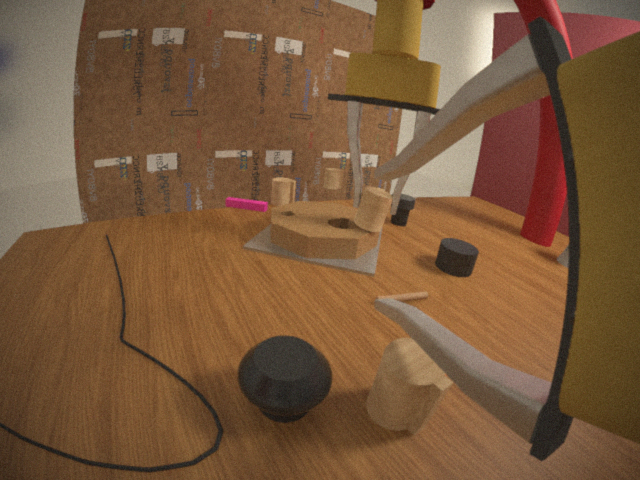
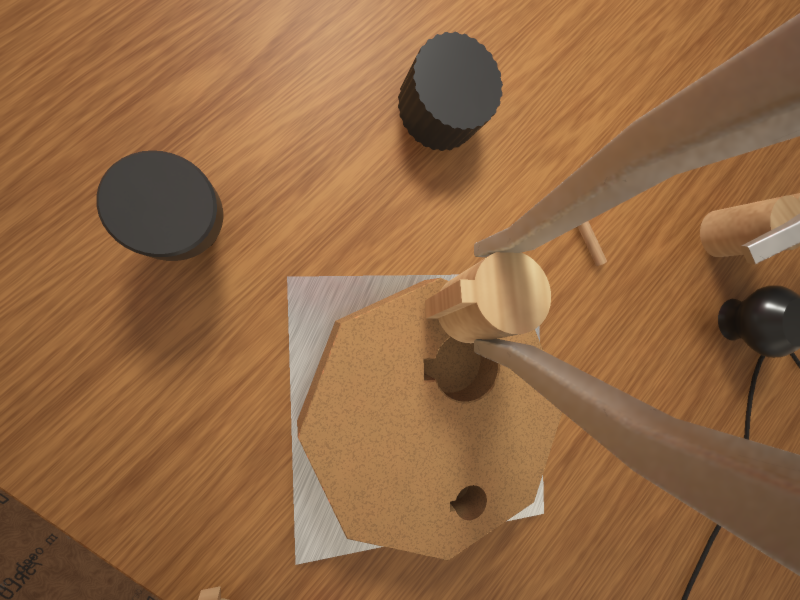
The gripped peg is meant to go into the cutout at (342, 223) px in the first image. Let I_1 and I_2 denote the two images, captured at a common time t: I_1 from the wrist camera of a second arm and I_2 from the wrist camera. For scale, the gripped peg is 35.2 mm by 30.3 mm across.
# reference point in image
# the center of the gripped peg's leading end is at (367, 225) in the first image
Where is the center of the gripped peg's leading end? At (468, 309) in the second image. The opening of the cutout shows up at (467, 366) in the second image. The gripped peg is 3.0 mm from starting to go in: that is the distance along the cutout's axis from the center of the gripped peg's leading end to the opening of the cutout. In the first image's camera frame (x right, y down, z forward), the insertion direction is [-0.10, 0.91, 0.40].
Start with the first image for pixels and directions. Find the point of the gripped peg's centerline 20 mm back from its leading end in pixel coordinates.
(373, 207)

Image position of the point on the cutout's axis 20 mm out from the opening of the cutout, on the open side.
(344, 205)

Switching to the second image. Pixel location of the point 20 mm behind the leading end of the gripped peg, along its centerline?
(489, 300)

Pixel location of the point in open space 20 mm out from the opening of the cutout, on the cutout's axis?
(489, 375)

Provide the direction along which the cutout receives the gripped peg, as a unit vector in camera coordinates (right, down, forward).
[-0.27, 0.00, 0.96]

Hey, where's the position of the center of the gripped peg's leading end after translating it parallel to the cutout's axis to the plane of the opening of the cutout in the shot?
(465, 308)

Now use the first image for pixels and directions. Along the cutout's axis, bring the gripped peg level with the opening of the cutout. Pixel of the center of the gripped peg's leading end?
(366, 227)

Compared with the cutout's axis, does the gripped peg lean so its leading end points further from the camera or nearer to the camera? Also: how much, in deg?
further, 1°

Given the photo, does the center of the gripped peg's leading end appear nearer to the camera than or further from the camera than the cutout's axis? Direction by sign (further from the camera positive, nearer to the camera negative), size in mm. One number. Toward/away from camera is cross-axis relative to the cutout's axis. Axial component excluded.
-1.9

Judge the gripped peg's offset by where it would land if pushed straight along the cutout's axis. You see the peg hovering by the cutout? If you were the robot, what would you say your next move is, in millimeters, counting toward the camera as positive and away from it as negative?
-1.9 mm

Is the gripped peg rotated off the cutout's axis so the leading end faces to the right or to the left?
left

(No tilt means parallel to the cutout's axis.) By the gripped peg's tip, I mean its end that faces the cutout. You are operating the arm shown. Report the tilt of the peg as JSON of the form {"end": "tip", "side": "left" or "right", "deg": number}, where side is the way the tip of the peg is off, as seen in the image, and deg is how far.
{"end": "tip", "side": "left", "deg": 11}

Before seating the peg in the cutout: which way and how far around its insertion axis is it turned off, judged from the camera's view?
clockwise 2°

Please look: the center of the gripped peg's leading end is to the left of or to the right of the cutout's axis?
right

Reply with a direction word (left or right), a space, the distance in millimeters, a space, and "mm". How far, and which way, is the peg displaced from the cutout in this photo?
right 26.2 mm

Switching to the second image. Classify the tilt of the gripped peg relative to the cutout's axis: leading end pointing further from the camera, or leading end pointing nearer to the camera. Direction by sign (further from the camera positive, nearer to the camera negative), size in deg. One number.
3

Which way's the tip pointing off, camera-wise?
Away from the camera.
